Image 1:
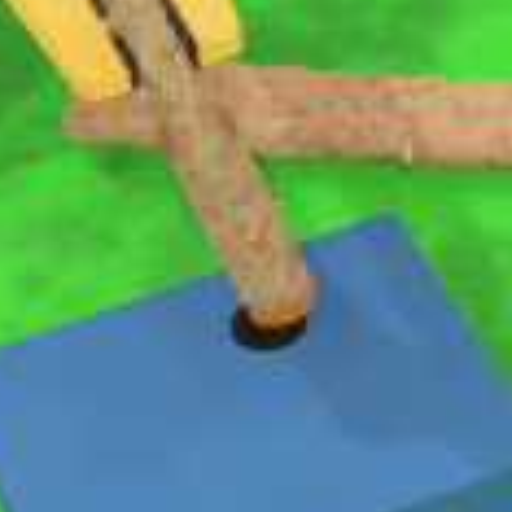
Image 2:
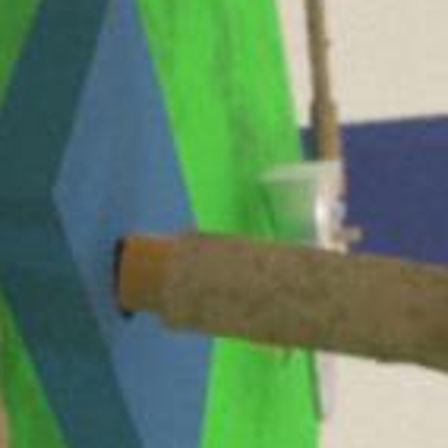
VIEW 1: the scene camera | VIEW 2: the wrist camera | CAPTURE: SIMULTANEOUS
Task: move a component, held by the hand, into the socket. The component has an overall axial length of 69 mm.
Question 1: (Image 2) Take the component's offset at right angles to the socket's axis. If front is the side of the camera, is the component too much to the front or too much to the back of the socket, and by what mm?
Too much to the front, 3.1 mm.
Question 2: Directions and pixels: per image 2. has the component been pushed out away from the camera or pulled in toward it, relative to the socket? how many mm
pulled in toward the camera, 3.1 mm
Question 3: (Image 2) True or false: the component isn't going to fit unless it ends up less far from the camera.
False
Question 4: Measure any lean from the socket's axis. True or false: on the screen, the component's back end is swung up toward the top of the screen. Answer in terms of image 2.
False
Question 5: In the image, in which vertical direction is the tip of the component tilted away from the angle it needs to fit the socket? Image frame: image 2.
Up
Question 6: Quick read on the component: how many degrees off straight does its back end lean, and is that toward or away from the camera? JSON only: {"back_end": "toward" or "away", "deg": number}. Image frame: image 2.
{"back_end": "away", "deg": 4}
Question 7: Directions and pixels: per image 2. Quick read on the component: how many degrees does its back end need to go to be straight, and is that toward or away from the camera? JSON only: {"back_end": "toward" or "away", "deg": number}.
{"back_end": "toward", "deg": 4}
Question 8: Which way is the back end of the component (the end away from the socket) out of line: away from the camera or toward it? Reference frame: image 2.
Away from the camera
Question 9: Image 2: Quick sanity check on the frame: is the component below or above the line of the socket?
Above
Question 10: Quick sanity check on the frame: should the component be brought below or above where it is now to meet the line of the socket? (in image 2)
Below
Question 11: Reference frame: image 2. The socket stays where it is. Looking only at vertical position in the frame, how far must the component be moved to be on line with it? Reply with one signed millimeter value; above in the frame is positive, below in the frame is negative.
-1.2 mm
